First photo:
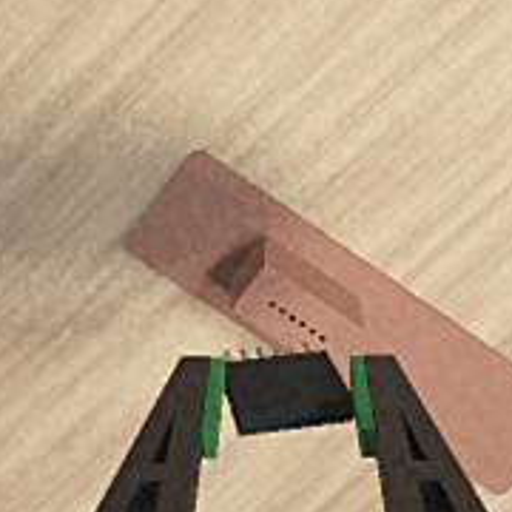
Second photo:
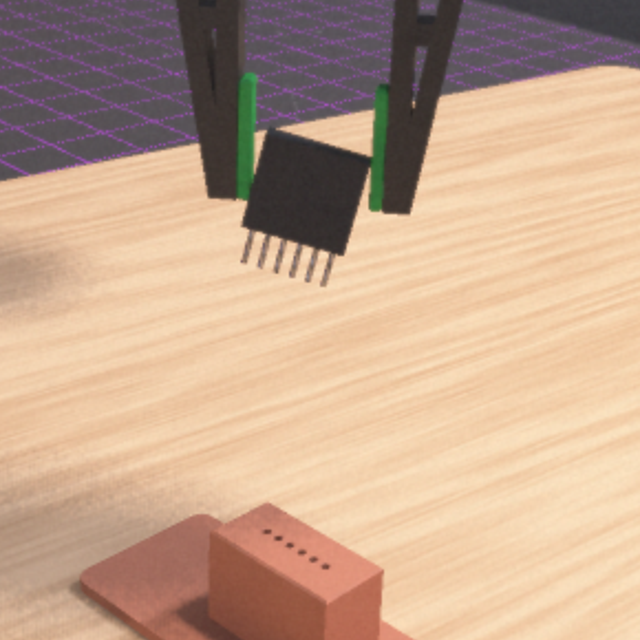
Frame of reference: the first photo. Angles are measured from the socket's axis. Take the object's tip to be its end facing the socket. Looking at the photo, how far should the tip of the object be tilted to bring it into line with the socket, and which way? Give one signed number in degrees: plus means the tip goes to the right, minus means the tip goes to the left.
12.1°

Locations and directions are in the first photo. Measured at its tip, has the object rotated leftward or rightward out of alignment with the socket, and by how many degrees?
Leftward, 12.1°

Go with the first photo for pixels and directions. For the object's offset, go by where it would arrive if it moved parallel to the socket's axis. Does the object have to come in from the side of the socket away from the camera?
No

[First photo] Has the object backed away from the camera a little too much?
No

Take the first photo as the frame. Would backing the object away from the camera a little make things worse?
No

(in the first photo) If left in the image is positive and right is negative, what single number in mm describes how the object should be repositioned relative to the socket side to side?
-5.6 mm

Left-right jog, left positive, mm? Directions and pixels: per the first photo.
-5.6 mm

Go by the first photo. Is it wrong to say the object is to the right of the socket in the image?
Yes

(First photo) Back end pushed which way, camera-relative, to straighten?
Away from the camera.

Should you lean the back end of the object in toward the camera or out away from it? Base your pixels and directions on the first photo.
away

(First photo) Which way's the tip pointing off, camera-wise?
Away from the camera.

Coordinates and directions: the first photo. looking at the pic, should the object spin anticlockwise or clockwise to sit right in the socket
clockwise
